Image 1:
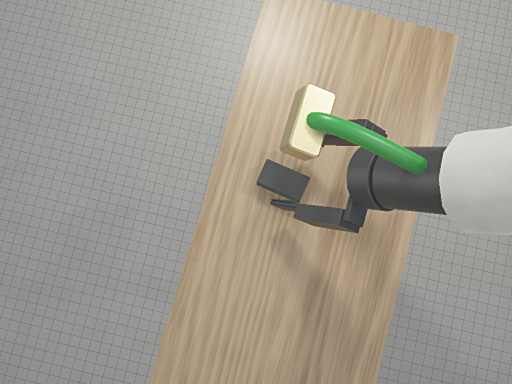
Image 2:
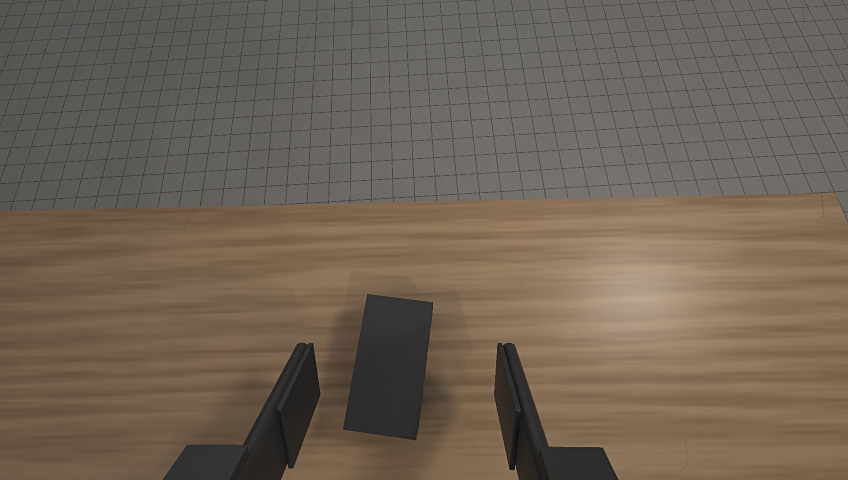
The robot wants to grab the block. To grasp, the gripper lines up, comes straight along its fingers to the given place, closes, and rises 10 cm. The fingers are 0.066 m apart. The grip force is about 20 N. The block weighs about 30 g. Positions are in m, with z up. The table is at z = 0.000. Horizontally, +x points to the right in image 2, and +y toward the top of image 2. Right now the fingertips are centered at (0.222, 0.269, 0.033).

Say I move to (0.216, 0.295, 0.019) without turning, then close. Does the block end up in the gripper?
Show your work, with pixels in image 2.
Open fingertips: (318, 306) and (472, 305)
Their height above the table: 0.019 m
Way in: clear.
The fingers overlap it by 0.016 m from their tips.
Width at the pads: 0.029 m
Once gripped, the pads press on it head-on.
Weight: about 30 g
Center of mass: (392, 363)
The pads can hold that.
Answer: Yes.

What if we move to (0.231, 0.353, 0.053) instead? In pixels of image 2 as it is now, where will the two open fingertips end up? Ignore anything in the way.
(344, 141) and (514, 140)

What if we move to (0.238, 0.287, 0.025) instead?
(365, 322) and (528, 321)

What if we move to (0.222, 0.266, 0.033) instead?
(316, 377) and (495, 377)
